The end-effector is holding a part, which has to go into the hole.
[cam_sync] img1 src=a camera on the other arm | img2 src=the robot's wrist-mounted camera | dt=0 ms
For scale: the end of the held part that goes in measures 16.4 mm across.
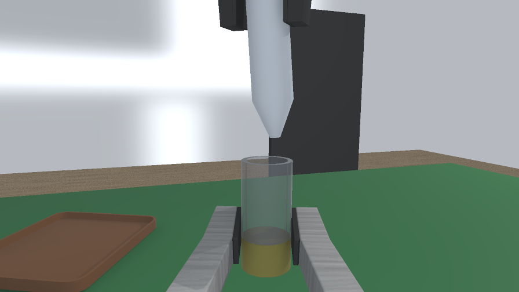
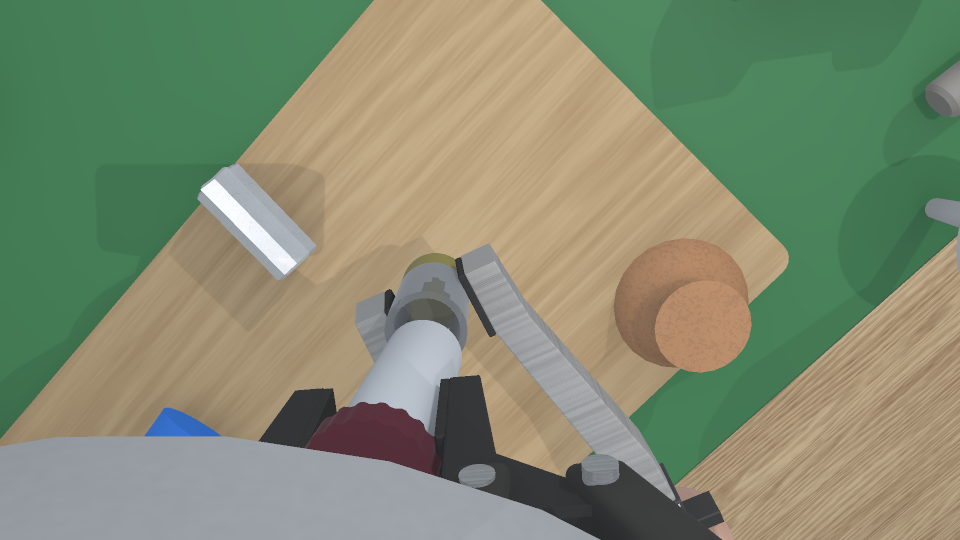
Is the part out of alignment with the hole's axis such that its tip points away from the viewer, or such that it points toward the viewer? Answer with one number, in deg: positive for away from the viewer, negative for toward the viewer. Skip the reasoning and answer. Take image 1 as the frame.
-2
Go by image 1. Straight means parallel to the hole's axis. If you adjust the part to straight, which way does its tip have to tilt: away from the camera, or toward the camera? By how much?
Away from the camera, 2 degrees
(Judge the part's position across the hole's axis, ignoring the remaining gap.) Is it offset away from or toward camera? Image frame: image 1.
Away
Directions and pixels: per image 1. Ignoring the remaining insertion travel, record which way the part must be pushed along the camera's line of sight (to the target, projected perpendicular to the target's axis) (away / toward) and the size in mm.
Toward, 0.9 mm
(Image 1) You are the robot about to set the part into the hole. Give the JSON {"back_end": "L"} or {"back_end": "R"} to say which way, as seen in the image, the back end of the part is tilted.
{"back_end": "L"}
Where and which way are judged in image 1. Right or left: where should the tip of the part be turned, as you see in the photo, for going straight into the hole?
left
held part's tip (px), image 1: (275, 137)
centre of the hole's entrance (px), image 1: (266, 160)
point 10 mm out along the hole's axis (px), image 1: (267, 135)
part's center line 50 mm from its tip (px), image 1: (267, 8)
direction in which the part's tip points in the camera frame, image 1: [0.06, 0.99, 0.09]
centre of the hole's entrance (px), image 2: (426, 331)
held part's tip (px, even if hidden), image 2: (433, 334)
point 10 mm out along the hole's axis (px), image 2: (423, 344)
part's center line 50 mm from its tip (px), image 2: (391, 428)
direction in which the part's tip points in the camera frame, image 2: [0.07, -0.22, 0.97]
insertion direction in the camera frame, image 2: [-0.01, -0.23, 0.97]
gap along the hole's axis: 0.90 cm
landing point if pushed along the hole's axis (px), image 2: (435, 323)
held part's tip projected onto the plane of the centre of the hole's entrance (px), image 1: (274, 159)
